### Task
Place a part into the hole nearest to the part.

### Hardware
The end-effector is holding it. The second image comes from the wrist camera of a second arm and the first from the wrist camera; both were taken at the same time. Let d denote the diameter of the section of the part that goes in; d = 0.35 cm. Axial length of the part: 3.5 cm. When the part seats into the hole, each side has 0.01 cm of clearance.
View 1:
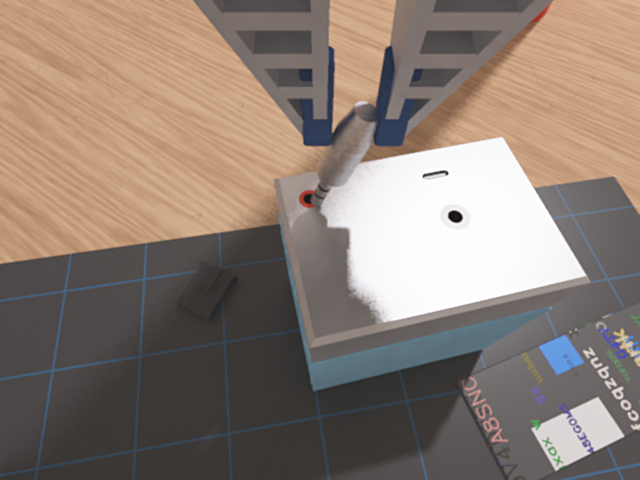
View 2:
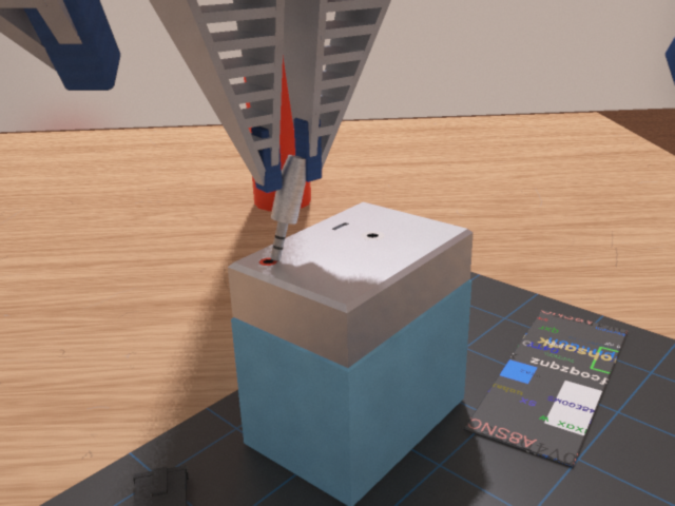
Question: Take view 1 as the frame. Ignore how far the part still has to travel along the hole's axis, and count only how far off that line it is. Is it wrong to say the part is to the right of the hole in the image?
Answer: No

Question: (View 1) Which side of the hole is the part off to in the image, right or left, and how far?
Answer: Right, 1.8 mm

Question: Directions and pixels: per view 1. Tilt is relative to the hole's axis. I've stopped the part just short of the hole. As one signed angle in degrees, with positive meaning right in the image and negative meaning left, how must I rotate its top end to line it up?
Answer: -18°

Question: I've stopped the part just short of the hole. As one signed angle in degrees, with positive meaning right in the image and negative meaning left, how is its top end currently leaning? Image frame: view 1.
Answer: 18°

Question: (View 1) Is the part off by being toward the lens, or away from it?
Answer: Toward the lens, 1.5 mm.
